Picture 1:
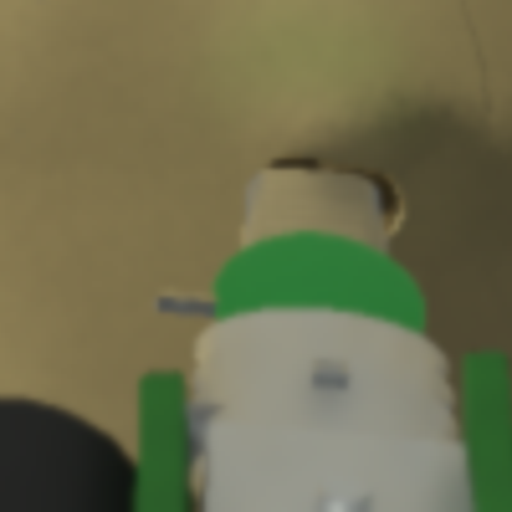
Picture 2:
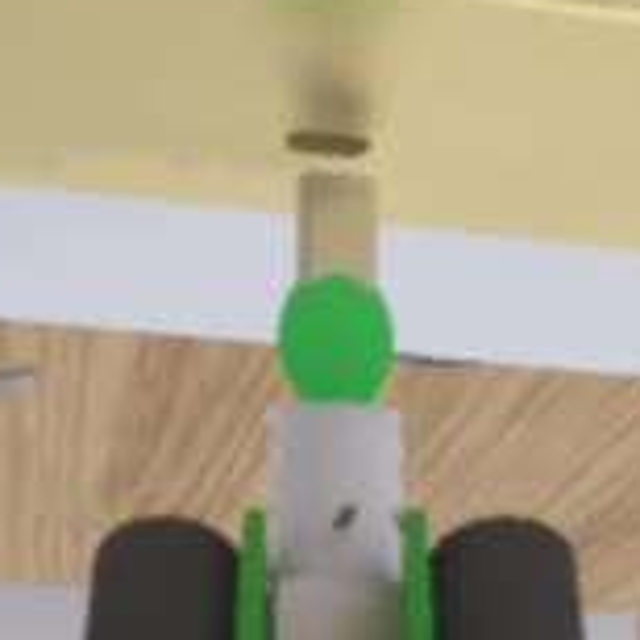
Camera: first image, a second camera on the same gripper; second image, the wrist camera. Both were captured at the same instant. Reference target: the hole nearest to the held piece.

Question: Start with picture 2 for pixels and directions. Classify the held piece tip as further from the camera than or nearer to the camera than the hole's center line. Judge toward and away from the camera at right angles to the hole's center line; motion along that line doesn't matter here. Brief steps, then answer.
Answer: Picture 2: tip at [336, 180], hole at [327, 144]
Picture 1: tip at [313, 199], hole at [328, 200]
Let g be the gap along the axis, d the offset away from picture 2's camera, and s the offset to the right in picture 2
s ≈ 0.7 mm
In picture 2 it looks 2.4 mm out along the axis: 0.87 g + 0.49 d = 2.4
In picture 1 it looks -0.1 mm out along the axis: 0.32 g - 0.95 d - 0.02 s = -0.1
Solving: g = 2.3 mm, d = 0.9 mm
Answer: further
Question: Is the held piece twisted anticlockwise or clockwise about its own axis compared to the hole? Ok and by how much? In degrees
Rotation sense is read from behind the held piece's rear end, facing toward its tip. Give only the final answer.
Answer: anticlockwise, 4°
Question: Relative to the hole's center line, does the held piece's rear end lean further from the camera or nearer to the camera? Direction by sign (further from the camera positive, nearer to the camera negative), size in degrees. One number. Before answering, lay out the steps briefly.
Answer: Tip at [336, 180]
30 mm back along its center line: [335, 593]
If it were straight, that would be at [336, 593]
The difference has a component of 0.4 px further from the camera
At about 3.69 px/mm, that's 0.4 / 3.69 = 0.1 mm
Its rear end leans asin(0.1 / 30) = 0° that way
Answer: 0
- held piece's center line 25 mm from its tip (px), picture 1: [326, 449]
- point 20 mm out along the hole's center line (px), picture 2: [327, 414]
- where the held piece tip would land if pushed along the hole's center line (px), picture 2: [336, 150]
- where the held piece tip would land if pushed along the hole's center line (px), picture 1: [312, 181]
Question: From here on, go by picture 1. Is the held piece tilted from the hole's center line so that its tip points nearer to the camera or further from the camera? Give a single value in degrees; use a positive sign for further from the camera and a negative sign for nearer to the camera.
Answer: 0
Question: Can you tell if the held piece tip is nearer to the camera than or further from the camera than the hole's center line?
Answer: nearer
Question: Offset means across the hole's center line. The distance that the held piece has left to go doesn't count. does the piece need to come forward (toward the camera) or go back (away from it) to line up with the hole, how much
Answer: back, 0.8 mm
